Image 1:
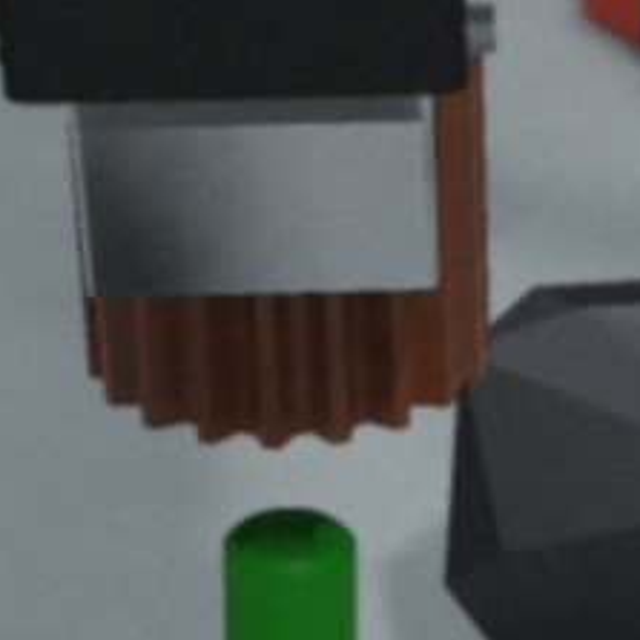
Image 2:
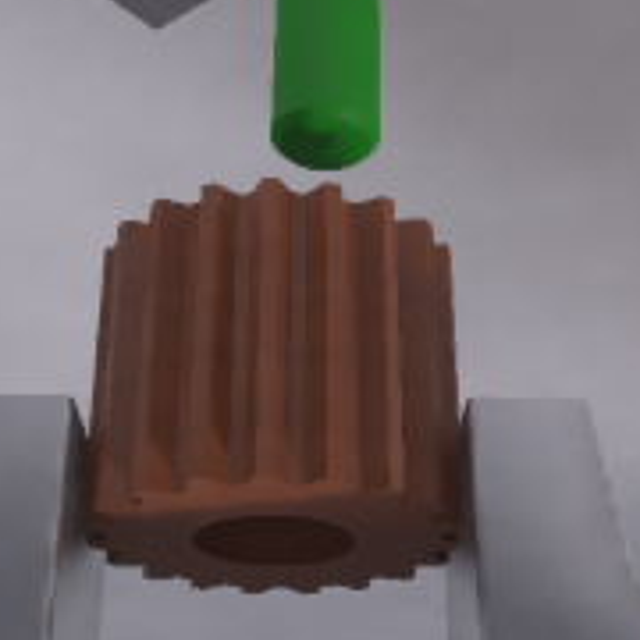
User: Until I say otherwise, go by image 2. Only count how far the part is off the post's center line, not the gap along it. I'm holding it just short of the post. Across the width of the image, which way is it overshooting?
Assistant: To the left.
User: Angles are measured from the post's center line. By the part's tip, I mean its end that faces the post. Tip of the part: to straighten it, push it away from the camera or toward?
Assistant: Away
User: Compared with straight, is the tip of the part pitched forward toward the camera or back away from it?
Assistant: The tip is pitched forward toward the camera.
